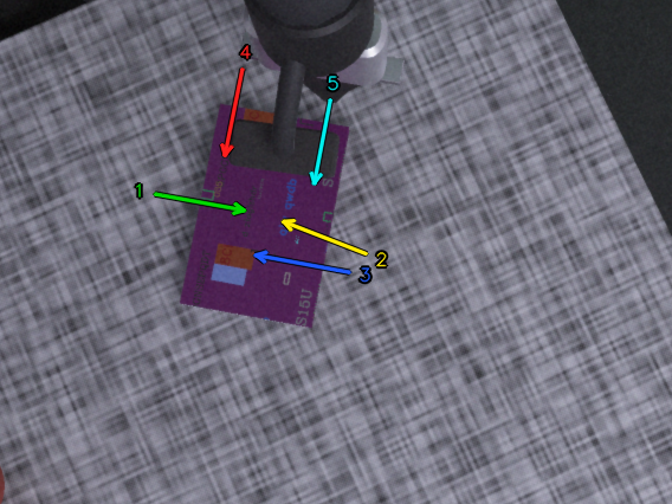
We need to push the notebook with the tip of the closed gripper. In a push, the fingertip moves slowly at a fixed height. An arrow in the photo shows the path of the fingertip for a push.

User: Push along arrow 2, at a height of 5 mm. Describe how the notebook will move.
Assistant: It slides along with almost no turn.
